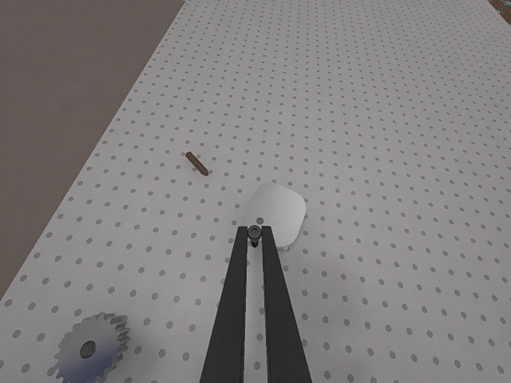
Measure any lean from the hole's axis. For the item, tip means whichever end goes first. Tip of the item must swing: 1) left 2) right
1

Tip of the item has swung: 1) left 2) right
2

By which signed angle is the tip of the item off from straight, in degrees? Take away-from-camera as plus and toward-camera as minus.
+3°

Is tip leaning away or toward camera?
away

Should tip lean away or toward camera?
toward

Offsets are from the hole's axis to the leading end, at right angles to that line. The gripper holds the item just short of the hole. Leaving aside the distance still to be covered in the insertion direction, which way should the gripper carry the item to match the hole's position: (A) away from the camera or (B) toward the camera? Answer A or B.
A

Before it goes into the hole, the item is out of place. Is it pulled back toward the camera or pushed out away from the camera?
Pulled back
